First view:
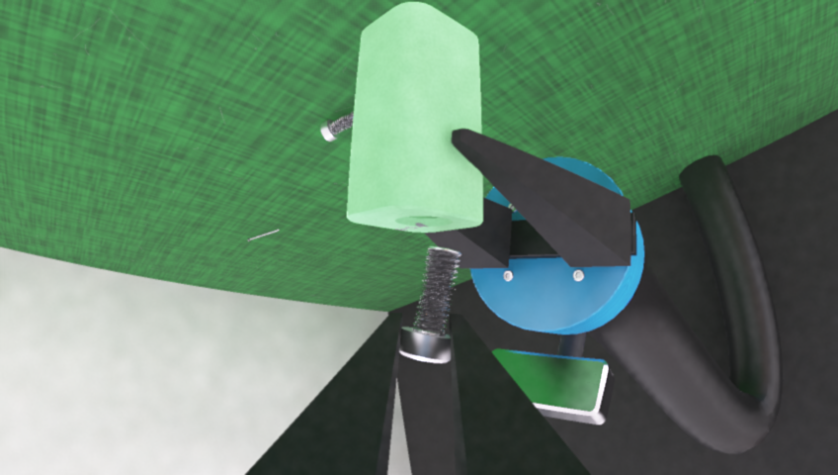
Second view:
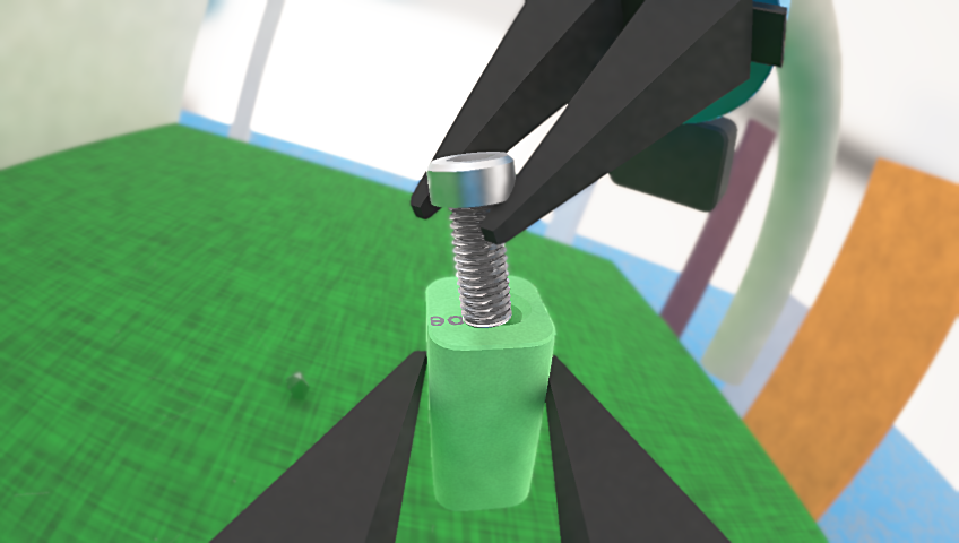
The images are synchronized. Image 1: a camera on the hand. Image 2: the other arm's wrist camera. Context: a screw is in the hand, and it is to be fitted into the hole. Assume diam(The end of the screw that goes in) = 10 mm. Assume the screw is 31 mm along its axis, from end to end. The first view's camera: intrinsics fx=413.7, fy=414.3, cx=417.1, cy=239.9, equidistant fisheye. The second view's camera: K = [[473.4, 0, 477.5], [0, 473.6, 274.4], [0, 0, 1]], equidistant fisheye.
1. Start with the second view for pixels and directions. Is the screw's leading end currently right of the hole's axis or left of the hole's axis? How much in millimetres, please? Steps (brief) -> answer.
Leading end at (487, 317), hole at (498, 307)
Gap along the axis ≈ 5.8 mm
Pushed straight in, it lands at (485, 341)
Its miss has a component of 10.9 px left
Scale that way ≈ 4.69 px/mm
Offset = 10.9 / 4.69 = 2.3 mm
Answer: 2.3 mm left
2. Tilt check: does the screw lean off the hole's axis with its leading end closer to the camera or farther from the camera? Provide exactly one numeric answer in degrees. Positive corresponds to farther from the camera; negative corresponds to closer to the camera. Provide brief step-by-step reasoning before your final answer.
If it were straight, the screw would be seen about 58° from end-on
It's seen about 63° from end-on
Its back end leans 63 - 58 = 5° farther from the camera, so its leading end points closer to the camera
Answer: -5
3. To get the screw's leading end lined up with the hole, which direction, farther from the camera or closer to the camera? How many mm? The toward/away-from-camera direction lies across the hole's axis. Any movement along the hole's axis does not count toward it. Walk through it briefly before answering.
The second view: leading end at (487, 317), hole at (498, 307)
The first view: leading end at (444, 250), hole at (423, 221)
Let g be the gap along the axis, d the offset away from the second view's camera, and s the offset to the right in the second view
s ≈ -2.3 mm
In the second view it looks -2.1 mm out along the axis: 0.86 g + 0.52 d + 0.01 s = -2.1
In the first view it looks 7.9 mm out along the axis: 0.98 g - 0.14 d - 0.1 s = 7.9
Solving: g = 5.9 mm, d = -13.7 mm
Answer: 13.7 mm farther
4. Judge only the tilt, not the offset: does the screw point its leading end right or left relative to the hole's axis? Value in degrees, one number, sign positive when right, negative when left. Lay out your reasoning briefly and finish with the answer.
Leading end at (487, 317)
30 mm back along its center line: (470, 163)
If it were straight, that would be at (495, 165)
The difference has a component of 25.3 px left
At about 5.84 px/mm, that's 25.3 / 5.84 = 4.3 mm
Its back end leans asin(4.3 / 30) = 8° that way, so its leading end points right
Answer: +8
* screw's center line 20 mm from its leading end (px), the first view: (431, 319)
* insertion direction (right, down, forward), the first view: [0.02, -0.99, 0.13]
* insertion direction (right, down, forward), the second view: [-0.04, 0.89, 0.46]
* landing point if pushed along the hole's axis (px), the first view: (445, 229)
